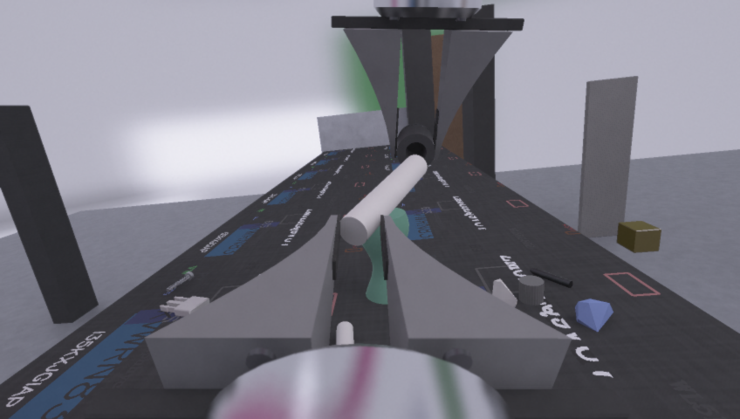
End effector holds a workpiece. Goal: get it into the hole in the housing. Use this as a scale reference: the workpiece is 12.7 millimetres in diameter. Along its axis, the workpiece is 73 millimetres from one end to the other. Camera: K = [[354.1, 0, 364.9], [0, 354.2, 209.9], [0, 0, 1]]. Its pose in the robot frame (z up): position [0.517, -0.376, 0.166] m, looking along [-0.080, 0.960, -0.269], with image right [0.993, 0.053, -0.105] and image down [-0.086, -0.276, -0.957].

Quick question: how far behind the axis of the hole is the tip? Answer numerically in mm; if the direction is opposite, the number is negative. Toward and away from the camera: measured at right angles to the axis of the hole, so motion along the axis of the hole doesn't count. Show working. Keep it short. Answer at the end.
Tip at (415, 166), hole at (415, 152)
Gap along the axis ≈ 28.7 mm
Pushed straight in, it lands at (414, 148)
Its miss has a component of 4.0 px toward the viewer
Scale that way ≈ 1.55 px/mm
Offset = 4.0 / 1.55 = 2.6 mm
Answer: -2.6

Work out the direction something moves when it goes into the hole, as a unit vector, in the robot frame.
[0.06, 0.97, 0.22]

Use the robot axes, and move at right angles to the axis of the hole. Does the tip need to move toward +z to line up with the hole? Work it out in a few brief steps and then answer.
Move to the right ≈ 0.7 mm, along [1.00, -0.07, 0.03]
Move away from the viewer ≈ 2.6 mm, along [0.04, 0.21, -0.98]
z: 0.7 × 0.03 + 2.6 × -0.98 = -2.5 mm
Answer: No

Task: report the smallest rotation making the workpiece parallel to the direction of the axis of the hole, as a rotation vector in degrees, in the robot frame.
[2, -5, 20]

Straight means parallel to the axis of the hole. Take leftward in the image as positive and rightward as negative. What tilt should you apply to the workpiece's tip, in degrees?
21°

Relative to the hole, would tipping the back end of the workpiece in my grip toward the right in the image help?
Yes

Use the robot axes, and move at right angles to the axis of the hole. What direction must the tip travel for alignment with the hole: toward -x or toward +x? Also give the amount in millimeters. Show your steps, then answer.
Move to the right ≈ 0.7 mm, along [1.00, -0.07, 0.03]
Move away from the viewer ≈ 2.6 mm, along [0.04, 0.21, -0.98]
x: 0.7 × 1.0 + 2.6 × 0.04 = 0.8 mm
Answer: 0.8 mm +x

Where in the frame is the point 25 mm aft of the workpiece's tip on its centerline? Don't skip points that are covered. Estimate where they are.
(399, 183)

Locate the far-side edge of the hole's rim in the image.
(416, 162)

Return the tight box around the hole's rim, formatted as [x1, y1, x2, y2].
[405, 142, 426, 162]

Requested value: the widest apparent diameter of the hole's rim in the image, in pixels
22

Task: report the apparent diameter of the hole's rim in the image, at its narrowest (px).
20

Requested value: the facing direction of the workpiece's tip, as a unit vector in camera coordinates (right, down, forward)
[0.44, -0.44, 0.78]

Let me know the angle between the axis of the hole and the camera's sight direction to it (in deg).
20

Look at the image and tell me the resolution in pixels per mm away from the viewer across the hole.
1.5

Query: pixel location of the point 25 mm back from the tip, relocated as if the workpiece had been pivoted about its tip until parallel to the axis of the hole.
(417, 185)

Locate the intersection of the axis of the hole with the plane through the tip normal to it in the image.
(417, 170)
